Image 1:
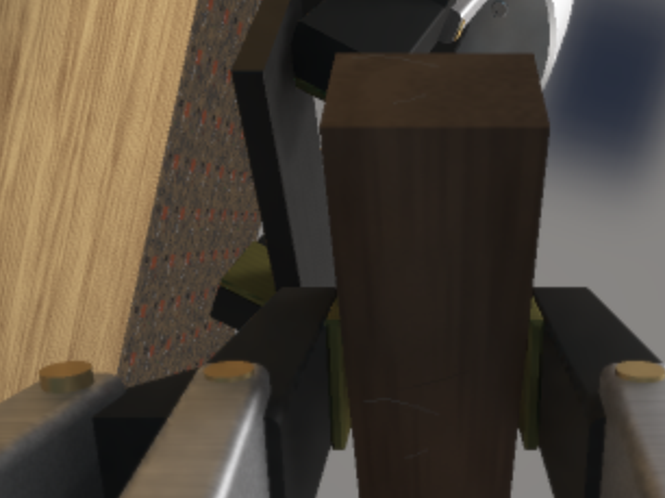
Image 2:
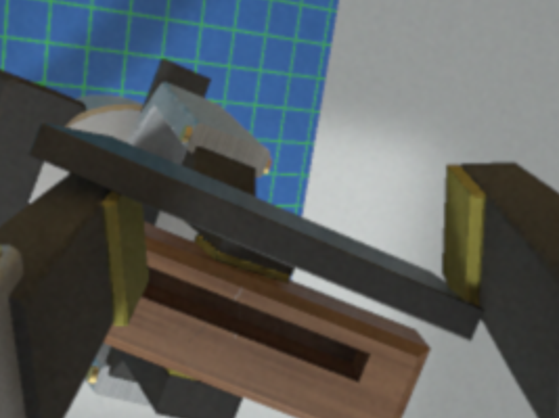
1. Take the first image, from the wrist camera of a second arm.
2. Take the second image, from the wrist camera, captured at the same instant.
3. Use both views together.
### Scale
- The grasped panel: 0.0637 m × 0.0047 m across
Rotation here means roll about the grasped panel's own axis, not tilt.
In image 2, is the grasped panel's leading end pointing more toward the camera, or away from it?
Away
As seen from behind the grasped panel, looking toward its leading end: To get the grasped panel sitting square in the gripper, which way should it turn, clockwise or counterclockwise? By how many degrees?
24° counterclockwise
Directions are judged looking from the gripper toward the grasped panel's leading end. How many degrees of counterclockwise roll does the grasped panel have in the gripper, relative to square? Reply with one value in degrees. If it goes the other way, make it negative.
-24
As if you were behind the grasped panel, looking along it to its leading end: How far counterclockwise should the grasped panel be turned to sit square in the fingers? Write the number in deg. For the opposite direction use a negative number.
24
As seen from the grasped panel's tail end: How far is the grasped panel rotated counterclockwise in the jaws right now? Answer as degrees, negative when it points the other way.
-24
